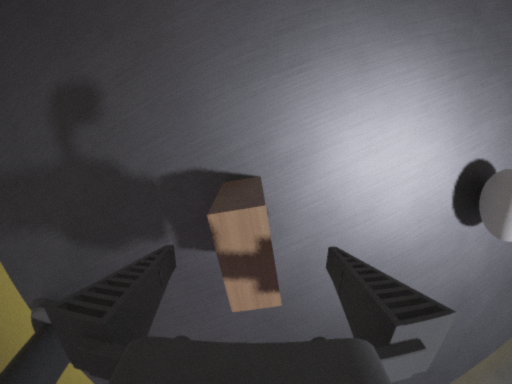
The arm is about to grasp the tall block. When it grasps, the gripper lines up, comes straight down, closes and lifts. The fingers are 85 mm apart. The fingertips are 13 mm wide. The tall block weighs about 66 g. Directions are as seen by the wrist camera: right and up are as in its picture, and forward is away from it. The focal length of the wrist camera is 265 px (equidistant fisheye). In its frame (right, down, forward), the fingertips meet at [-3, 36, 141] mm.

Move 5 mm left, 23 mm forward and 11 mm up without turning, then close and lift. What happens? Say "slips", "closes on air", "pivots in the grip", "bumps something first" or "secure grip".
secure grip
